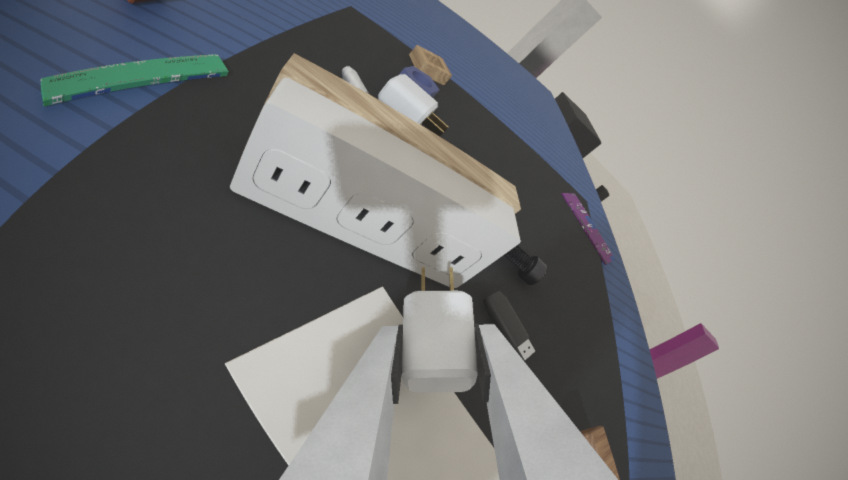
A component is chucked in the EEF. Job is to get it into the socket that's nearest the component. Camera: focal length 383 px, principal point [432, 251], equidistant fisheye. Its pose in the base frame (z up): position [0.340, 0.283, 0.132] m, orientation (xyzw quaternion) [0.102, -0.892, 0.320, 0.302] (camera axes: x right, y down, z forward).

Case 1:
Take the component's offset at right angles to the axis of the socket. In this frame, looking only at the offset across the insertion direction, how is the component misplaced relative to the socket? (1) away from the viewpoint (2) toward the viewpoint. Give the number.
2
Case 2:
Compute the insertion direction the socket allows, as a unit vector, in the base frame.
[0.00, -1.00, 0.00]
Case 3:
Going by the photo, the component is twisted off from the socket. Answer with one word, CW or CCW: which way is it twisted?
CCW
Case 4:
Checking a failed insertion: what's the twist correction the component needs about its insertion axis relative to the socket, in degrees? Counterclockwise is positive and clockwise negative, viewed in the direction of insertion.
-37°
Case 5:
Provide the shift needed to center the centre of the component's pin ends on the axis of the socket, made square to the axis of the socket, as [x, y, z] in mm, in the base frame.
[-4.9, 0.0, 2.1]
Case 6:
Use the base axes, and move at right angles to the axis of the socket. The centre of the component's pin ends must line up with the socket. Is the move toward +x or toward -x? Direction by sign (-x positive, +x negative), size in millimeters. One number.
4.9
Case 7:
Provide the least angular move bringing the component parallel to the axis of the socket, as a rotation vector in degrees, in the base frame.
[0, 0, 0]
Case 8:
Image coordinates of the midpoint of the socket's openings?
[447, 255]
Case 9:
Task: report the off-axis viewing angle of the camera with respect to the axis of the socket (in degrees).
51°
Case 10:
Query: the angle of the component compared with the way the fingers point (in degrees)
34°
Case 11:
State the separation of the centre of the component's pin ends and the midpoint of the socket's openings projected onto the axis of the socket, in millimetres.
10.1 mm
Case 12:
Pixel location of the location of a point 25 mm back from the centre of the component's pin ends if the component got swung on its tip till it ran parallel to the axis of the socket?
[438, 317]
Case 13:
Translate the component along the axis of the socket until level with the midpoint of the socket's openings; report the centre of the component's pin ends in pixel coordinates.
[436, 253]
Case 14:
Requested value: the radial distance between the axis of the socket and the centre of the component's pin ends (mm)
5.3 mm
